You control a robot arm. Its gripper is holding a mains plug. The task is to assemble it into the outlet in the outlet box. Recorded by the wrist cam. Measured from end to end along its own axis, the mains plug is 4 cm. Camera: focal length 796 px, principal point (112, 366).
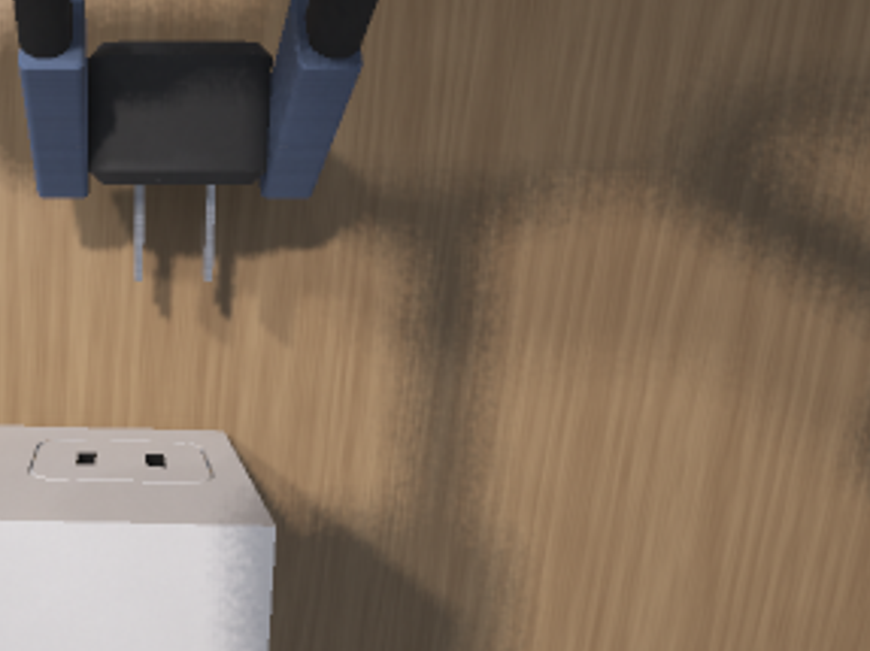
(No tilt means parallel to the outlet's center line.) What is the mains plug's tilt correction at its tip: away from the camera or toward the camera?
The tip needs 5.7° toward the camera.
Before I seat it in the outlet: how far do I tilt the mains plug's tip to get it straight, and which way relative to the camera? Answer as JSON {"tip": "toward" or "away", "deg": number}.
{"tip": "toward", "deg": 5.7}
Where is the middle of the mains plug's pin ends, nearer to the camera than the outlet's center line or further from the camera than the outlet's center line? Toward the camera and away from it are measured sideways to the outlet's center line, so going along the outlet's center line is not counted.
Further
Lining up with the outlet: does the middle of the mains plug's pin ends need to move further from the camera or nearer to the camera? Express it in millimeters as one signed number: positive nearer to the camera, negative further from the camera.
8
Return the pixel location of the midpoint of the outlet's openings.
(120, 459)
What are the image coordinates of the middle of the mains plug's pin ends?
(172, 279)
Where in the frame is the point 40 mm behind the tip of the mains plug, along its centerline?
(176, 49)
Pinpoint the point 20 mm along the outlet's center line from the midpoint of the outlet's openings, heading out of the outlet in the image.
(123, 352)
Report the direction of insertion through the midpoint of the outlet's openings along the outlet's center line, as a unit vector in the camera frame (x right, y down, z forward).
[-0.02, 0.98, 0.17]
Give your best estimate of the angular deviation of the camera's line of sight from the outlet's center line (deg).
73.4°
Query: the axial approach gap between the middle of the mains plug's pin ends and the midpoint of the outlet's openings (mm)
33 mm
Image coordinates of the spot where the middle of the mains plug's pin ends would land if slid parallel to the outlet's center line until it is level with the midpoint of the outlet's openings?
(165, 449)
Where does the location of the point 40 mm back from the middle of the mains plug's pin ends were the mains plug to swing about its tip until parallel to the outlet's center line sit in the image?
(180, 53)
